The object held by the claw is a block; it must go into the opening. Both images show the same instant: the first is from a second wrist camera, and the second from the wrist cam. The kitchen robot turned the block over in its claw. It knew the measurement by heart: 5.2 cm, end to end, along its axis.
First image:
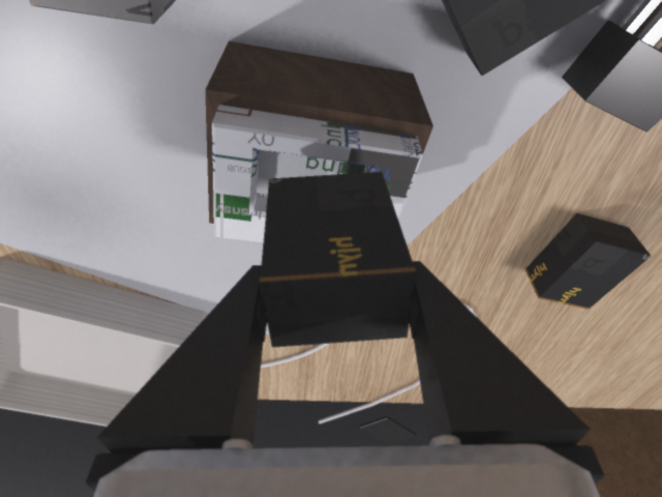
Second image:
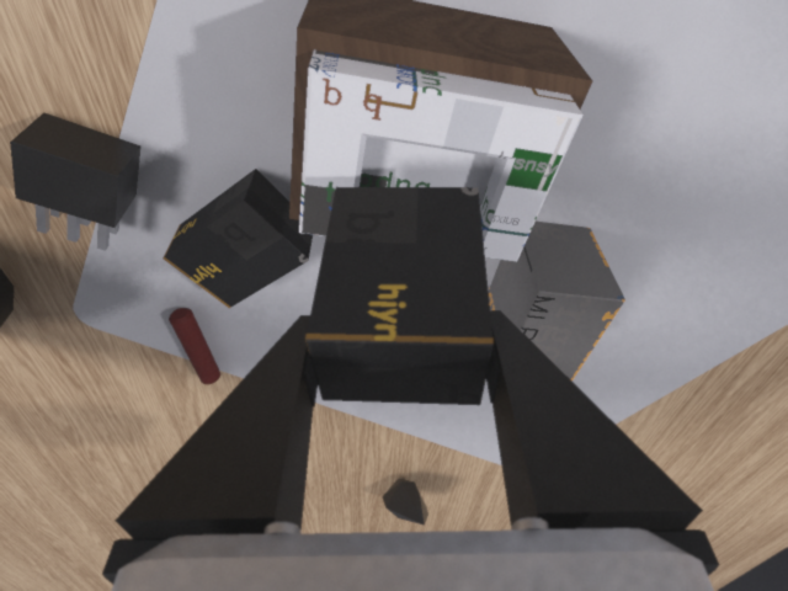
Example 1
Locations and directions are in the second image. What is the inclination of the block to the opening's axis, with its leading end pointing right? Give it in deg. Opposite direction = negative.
+4
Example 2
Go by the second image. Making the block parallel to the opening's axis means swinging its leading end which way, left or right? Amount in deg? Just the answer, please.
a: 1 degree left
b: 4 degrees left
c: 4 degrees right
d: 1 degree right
b
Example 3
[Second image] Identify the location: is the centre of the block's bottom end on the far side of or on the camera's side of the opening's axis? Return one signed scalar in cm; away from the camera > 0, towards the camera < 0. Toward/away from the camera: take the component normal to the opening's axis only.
+0.16
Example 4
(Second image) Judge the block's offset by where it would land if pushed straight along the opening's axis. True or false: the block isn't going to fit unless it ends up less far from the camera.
True
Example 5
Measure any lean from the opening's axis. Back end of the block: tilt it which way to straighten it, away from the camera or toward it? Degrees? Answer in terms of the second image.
Toward the camera, 5°
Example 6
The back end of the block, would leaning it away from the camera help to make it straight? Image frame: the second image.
No
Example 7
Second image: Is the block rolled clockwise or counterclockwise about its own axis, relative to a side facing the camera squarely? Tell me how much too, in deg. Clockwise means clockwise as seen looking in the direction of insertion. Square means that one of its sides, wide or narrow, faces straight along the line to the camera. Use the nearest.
3 degrees counterclockwise
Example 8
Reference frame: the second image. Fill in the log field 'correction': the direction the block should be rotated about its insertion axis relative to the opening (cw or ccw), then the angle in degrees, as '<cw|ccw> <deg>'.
cw 12
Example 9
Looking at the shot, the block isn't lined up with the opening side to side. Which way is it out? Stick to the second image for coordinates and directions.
Left
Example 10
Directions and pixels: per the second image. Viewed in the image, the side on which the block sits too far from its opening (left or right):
Left
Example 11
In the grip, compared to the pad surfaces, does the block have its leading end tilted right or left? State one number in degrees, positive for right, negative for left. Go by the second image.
+4
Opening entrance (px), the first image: [309, 191]
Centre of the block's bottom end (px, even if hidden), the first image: [326, 205]
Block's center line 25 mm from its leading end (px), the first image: [331, 248]
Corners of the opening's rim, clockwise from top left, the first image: [257, 151], [371, 168], [354, 226], [253, 213]
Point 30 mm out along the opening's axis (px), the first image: [307, 245]
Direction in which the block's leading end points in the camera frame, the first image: [-0.06, -0.62, 0.78]
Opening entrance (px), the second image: [427, 193]
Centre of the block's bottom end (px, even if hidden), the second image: [406, 221]
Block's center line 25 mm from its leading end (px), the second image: [403, 285]
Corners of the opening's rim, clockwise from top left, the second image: [366, 139], [508, 161], [480, 238], [354, 221]
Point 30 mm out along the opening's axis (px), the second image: [434, 255]
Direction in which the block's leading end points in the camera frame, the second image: [0.06, -0.76, 0.65]
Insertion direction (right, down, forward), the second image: [0.00, -0.69, 0.72]
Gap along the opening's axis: 1.16 cm
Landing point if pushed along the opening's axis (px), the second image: [405, 199]
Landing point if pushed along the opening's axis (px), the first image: [326, 186]
